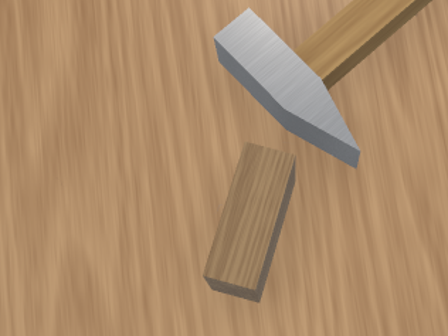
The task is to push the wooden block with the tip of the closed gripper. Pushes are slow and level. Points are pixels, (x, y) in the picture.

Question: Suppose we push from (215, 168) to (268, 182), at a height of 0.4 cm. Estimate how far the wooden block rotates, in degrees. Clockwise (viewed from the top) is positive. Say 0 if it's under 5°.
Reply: 38
